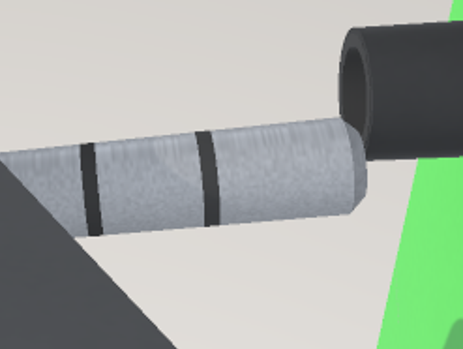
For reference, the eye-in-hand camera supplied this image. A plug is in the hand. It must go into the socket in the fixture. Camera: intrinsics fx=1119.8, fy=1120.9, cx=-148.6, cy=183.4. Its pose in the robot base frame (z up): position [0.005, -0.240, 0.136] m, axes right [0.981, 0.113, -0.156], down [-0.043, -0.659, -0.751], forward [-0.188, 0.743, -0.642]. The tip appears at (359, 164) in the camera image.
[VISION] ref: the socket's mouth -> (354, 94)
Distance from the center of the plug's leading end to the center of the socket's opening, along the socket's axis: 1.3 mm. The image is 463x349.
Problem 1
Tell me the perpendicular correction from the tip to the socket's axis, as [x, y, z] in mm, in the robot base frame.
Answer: [0.0, 7.5, -0.1]
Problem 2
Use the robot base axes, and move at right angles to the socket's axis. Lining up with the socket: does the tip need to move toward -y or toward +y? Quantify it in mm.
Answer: 7.5 mm +y
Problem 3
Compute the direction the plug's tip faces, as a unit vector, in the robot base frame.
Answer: [1.00, 0.00, 0.07]
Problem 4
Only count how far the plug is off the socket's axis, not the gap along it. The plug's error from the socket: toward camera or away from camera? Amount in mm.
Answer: Toward camera, 5.8 mm.
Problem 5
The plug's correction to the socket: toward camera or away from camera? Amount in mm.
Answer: Away from camera, 5.8 mm.
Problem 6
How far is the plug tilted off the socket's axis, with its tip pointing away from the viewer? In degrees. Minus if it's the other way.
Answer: -3
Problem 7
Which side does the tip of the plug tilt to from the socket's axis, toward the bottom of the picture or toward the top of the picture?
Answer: Up
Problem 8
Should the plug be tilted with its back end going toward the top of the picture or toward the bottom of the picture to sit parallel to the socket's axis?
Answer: Up
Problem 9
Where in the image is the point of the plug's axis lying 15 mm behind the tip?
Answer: (121, 186)
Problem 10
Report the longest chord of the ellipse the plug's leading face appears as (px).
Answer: 68
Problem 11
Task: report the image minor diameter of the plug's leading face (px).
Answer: 14
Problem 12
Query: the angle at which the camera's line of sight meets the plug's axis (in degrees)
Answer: 79
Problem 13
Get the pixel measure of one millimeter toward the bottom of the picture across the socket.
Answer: 14.4
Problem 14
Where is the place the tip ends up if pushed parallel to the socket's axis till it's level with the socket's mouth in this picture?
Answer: (380, 163)
